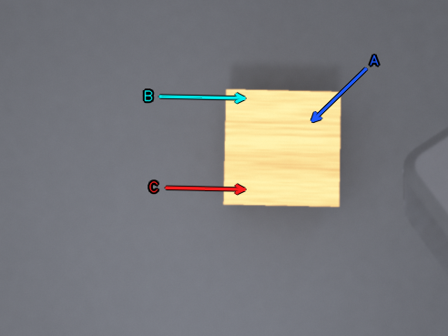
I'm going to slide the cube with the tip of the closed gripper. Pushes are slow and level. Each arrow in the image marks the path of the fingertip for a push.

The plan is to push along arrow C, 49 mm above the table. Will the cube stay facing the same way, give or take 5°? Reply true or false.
false
